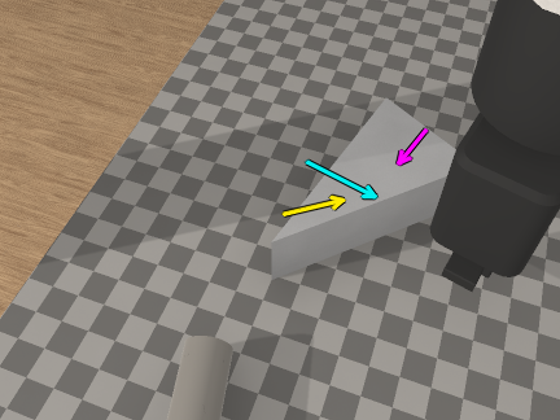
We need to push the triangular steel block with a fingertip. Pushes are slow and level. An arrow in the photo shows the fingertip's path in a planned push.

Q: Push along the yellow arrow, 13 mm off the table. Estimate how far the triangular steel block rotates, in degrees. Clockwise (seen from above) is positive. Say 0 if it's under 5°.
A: -8
